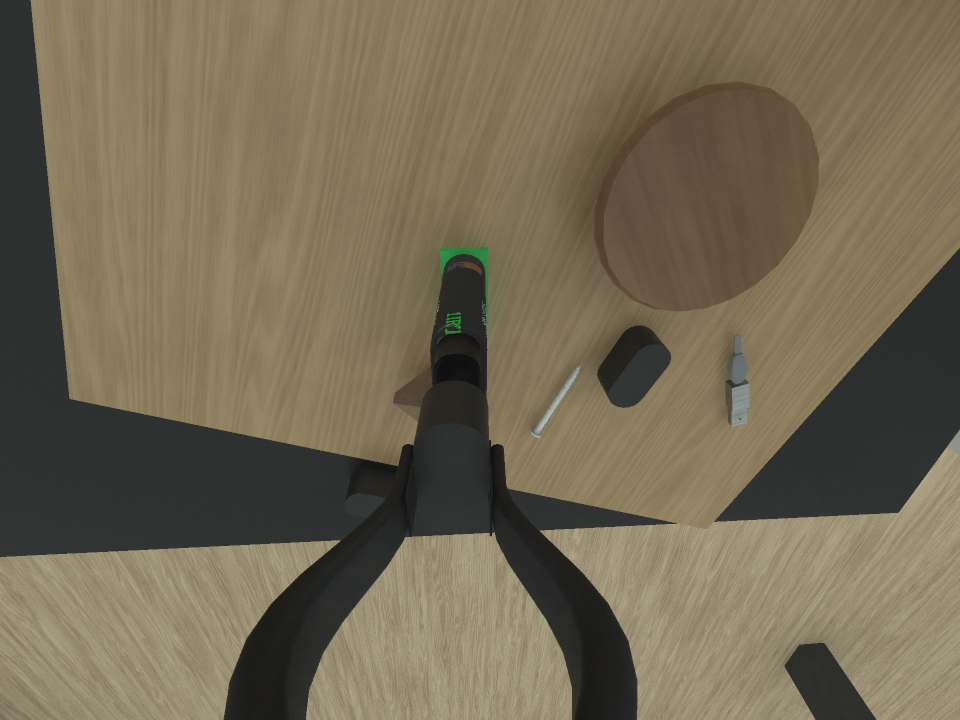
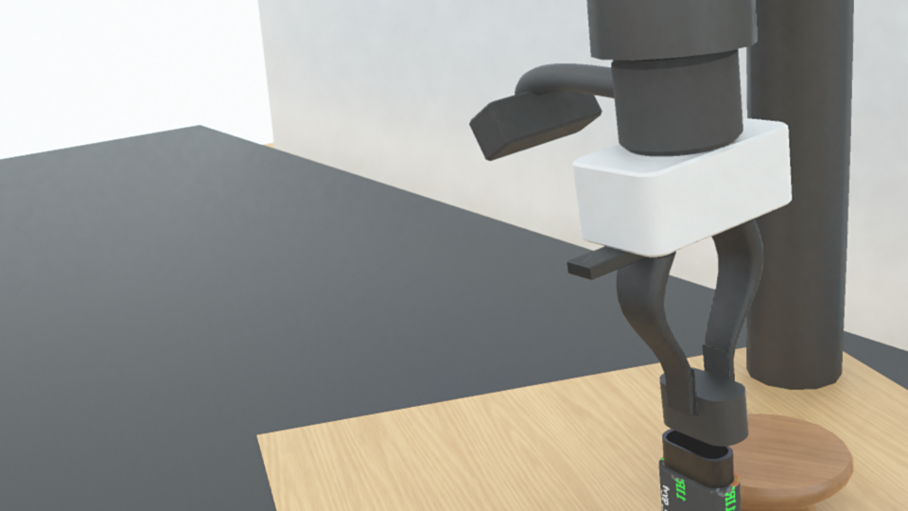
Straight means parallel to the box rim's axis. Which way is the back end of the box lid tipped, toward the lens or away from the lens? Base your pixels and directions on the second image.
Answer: Away from the lens
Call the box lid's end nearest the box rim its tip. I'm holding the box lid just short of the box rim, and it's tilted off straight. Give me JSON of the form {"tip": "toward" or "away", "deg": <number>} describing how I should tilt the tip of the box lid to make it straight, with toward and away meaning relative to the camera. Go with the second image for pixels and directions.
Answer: {"tip": "away", "deg": 1.6}
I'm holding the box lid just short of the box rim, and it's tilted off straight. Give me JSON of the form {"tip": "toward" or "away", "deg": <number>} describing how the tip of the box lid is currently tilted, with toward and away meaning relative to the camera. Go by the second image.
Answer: {"tip": "toward", "deg": 1.6}
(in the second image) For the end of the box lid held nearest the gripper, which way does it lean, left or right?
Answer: left
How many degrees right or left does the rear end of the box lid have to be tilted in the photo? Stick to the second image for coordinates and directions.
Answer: 1.8° right.
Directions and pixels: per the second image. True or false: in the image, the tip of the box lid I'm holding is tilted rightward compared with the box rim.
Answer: True
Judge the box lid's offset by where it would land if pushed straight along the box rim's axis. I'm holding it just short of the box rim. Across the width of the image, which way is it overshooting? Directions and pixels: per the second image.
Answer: To the right.
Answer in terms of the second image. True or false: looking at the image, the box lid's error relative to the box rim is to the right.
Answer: True
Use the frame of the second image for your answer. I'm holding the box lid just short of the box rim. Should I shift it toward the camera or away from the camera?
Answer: I should shift it away from the camera.
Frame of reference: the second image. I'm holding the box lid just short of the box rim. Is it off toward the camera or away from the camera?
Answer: It's off toward the camera.
